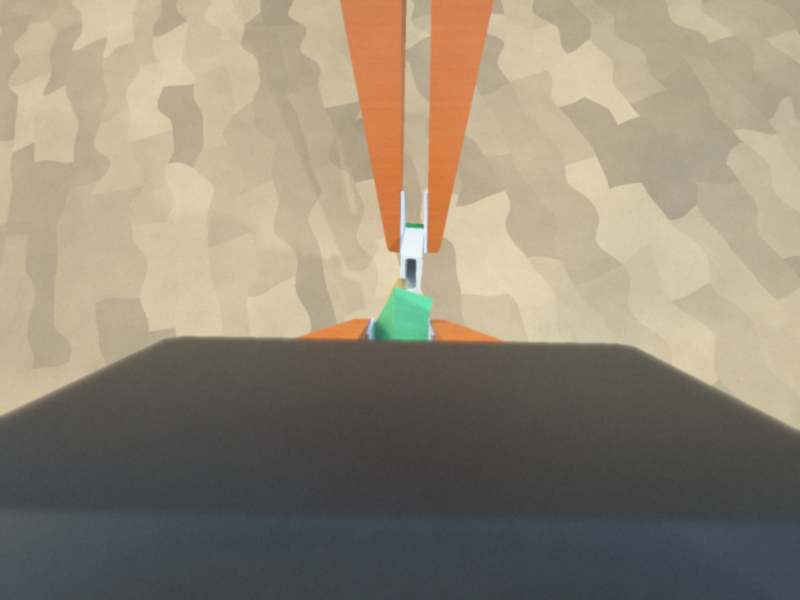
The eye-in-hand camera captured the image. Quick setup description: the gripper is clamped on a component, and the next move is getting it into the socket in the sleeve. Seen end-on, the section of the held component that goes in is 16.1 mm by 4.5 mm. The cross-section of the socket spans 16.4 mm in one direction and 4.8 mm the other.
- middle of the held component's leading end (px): (396, 290)
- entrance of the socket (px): (410, 274)
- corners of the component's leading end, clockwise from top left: (398, 276), (407, 279), (394, 304), (385, 301)
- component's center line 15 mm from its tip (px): (395, 315)
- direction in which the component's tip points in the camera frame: [0.01, -0.69, 0.72]
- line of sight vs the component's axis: 42 degrees
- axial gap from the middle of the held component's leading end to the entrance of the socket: 6.7 mm
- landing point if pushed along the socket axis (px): (397, 281)
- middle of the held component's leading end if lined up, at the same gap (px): (409, 284)
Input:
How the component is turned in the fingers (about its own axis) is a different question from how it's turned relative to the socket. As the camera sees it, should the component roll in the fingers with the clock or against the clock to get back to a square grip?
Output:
against the clock
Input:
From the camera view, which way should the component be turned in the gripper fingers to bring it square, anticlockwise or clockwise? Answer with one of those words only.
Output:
anticlockwise
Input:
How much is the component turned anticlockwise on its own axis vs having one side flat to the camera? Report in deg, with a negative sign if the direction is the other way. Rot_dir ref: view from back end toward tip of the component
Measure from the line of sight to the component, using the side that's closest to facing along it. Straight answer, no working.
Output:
-21
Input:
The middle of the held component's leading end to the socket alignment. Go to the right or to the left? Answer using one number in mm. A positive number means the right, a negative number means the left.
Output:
5.0
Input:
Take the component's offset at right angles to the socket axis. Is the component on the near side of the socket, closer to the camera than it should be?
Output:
No
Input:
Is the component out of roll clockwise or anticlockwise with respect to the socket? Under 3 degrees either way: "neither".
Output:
clockwise
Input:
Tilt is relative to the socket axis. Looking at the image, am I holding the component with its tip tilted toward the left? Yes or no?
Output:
Yes
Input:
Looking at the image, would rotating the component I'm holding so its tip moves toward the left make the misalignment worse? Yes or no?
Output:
Yes
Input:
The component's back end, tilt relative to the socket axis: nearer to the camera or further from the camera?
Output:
further
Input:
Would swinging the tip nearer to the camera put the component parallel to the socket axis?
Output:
no
